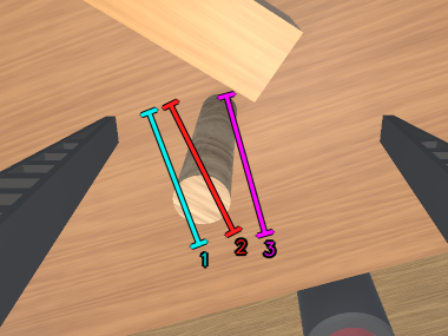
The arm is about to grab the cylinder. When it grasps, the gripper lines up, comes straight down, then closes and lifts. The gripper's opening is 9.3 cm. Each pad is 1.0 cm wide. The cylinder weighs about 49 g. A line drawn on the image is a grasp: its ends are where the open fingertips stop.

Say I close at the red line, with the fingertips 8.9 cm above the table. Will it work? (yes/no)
yes
